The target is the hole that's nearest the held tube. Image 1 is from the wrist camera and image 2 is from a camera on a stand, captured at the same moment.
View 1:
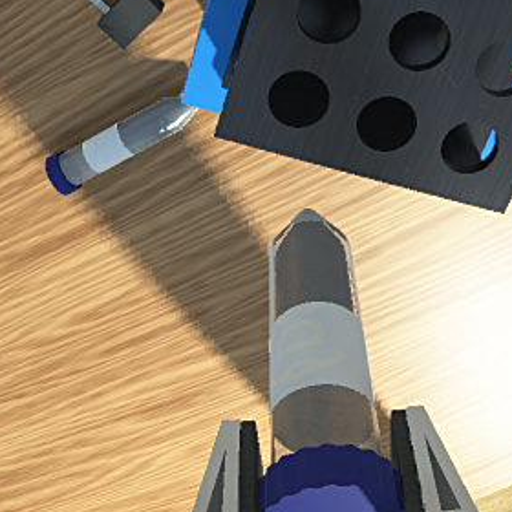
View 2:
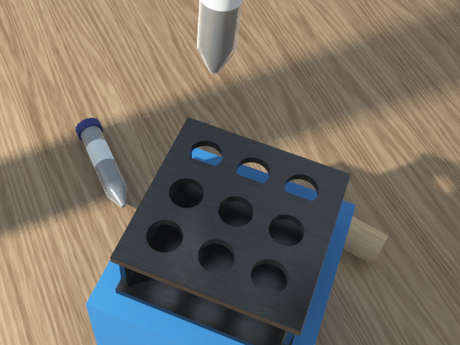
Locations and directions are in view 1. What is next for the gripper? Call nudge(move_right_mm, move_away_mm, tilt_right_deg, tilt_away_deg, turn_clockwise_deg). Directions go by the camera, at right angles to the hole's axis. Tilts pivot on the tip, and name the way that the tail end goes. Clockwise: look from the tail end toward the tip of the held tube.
nudge(-0.2, -0.1, 0, 0, 0)
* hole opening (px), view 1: (298, 99)
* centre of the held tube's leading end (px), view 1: (307, 216)
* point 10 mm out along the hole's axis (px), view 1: (299, 114)
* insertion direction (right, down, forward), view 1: [-0.07, -0.42, 0.90]
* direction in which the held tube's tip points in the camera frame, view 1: [-0.07, -0.42, 0.90]
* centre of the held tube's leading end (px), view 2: (214, 71)
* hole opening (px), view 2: (206, 154)
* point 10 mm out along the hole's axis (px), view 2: (207, 142)
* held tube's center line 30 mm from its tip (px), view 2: (219, 19)
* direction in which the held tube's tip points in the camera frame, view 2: [-0.09, 0.57, 0.82]
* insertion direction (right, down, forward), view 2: [-0.09, 0.57, 0.82]
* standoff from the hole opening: 63 mm
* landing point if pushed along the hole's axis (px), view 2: (205, 154)
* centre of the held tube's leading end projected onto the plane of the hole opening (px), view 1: (299, 99)
